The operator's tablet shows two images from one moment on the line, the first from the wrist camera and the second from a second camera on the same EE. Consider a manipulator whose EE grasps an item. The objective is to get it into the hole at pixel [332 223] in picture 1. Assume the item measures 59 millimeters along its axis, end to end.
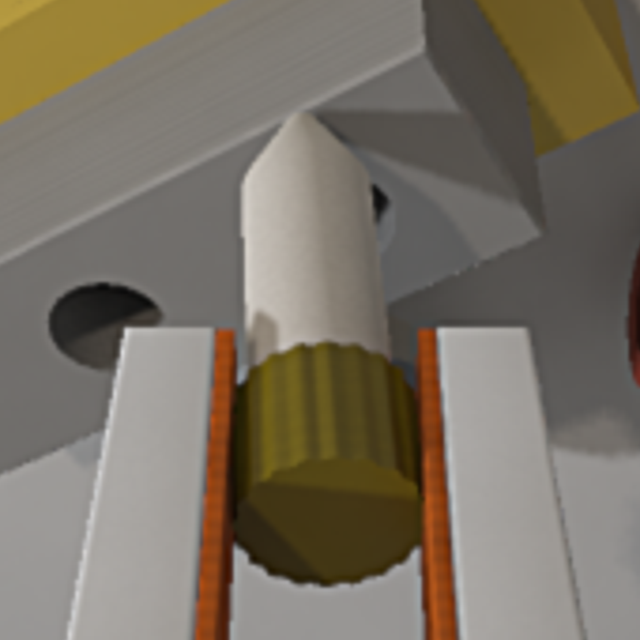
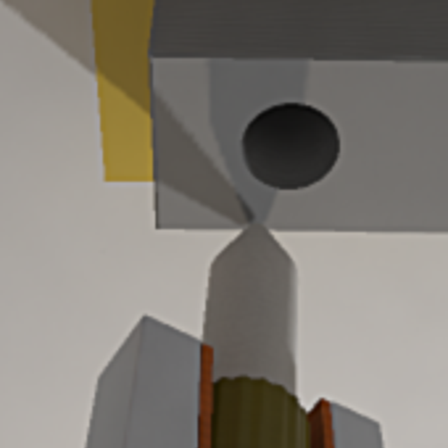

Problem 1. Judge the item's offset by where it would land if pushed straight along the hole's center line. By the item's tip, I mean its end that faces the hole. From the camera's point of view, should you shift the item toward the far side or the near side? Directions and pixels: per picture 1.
The far side

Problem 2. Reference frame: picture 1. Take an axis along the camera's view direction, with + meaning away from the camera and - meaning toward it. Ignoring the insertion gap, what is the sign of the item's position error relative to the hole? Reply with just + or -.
-

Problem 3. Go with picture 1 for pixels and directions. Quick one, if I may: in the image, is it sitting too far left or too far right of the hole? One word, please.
left

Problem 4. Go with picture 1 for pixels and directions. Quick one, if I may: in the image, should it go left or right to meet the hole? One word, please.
right

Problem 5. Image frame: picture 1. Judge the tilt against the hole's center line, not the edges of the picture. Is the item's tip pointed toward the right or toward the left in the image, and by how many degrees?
Toward the left, 3°

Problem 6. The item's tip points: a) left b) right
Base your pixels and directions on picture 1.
a
